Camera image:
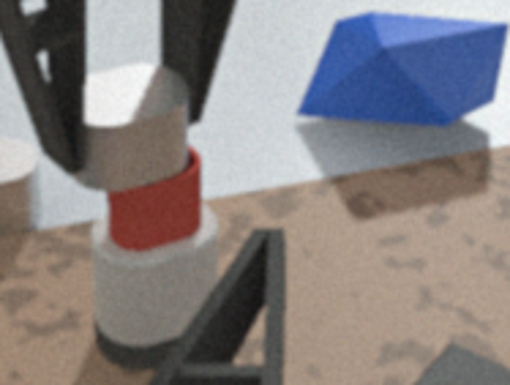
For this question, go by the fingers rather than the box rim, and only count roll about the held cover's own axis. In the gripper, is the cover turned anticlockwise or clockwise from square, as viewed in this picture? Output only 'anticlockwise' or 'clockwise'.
clockwise
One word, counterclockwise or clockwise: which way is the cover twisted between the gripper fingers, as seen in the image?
clockwise
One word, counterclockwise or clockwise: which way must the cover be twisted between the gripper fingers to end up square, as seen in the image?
counterclockwise
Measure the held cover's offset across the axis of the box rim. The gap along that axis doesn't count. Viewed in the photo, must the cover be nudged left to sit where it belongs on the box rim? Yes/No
No
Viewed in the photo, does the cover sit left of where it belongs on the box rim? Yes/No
Yes
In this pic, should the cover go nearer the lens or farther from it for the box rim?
Farther
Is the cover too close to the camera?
Yes.
